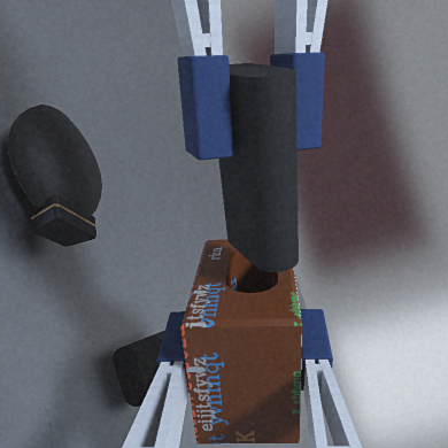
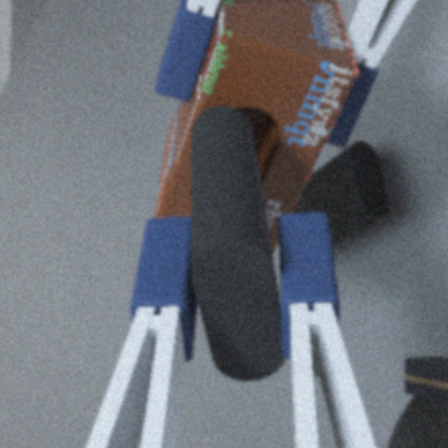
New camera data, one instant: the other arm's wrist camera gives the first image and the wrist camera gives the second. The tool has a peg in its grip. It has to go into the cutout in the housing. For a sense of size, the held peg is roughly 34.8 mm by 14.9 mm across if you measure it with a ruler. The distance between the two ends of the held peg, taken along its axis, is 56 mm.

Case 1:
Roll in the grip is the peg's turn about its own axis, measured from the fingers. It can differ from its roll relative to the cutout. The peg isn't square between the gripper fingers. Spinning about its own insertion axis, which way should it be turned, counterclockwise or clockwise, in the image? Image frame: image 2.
clockwise

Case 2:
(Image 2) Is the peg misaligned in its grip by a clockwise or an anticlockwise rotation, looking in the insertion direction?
Anticlockwise

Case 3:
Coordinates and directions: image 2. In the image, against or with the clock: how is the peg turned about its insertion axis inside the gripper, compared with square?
against the clock

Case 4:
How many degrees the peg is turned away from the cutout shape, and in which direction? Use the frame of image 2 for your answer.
28° counterclockwise

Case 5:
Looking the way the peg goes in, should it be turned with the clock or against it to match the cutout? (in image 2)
With it

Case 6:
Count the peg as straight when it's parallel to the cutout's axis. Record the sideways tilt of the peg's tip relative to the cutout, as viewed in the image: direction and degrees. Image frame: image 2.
Left, 3°

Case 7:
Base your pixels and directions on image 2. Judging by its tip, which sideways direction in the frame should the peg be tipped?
Right

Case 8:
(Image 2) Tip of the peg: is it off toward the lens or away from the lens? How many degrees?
Away from the lens, 4°

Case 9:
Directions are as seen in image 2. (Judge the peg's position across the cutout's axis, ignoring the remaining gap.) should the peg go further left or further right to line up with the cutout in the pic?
further right

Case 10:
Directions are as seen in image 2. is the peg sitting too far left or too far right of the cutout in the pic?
too far left

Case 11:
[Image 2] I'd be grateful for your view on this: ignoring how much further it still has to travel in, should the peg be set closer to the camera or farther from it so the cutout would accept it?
farther

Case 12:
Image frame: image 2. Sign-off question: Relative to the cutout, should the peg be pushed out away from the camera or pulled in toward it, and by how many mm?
Out away from the camera, 7 mm
